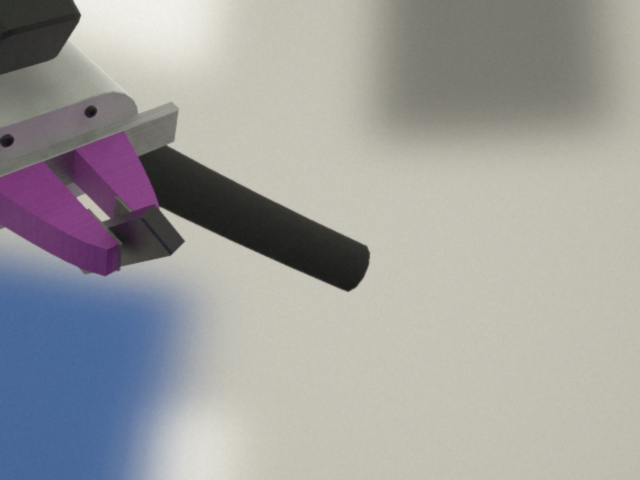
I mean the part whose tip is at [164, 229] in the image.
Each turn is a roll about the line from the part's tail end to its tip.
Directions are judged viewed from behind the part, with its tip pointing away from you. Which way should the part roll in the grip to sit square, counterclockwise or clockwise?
Counterclockwise
